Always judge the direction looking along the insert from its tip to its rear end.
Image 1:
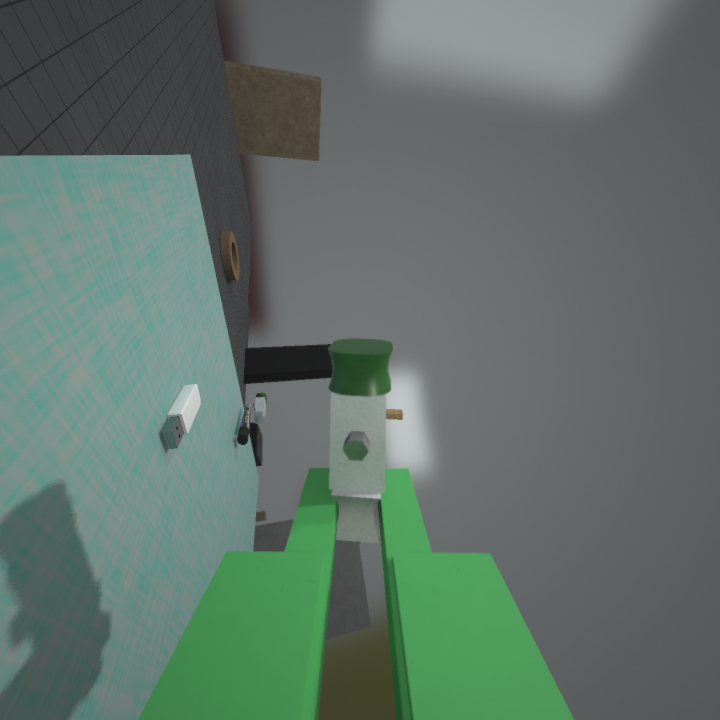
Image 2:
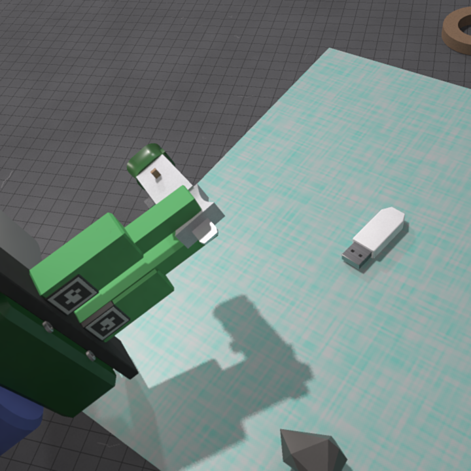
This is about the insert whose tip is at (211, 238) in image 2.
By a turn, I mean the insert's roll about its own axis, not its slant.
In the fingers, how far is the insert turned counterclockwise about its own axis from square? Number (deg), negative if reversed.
5
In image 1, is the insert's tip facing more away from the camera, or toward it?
away
